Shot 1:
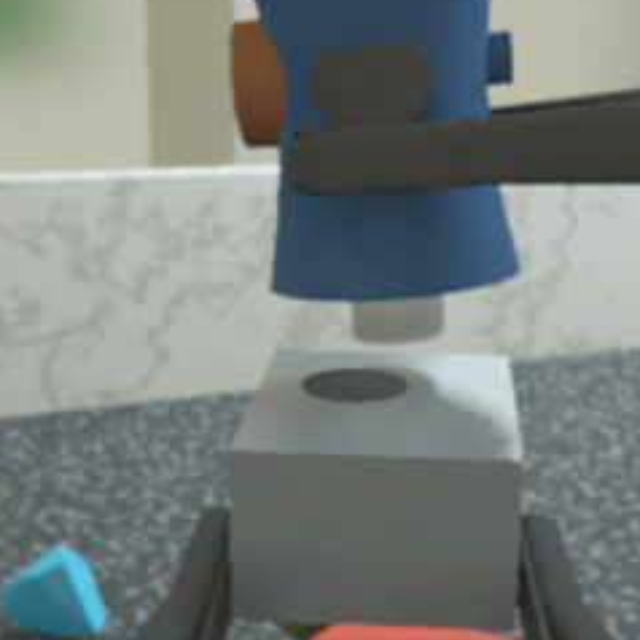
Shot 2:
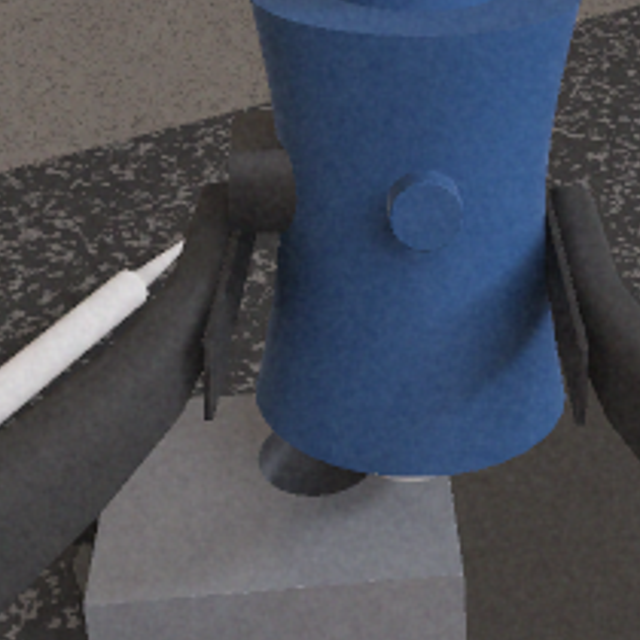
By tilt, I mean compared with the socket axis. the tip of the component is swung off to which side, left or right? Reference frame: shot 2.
left

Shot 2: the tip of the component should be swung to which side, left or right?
right

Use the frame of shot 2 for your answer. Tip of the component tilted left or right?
Left

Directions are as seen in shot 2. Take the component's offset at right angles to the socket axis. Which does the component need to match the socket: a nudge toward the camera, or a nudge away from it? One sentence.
It needs a nudge away from the camera.

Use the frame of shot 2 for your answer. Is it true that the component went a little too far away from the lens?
No

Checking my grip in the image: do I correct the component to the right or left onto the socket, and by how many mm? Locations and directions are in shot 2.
Left, 7.9 mm

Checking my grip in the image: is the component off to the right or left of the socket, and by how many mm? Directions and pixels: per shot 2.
Right, 7.9 mm

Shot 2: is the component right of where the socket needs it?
yes

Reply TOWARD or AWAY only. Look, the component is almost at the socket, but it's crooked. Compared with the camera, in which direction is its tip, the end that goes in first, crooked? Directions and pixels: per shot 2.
TOWARD

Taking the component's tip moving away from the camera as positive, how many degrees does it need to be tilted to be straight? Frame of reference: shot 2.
5.6°

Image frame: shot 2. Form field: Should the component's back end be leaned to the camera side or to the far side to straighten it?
The back end should be leaned 5.6° to the camera side.
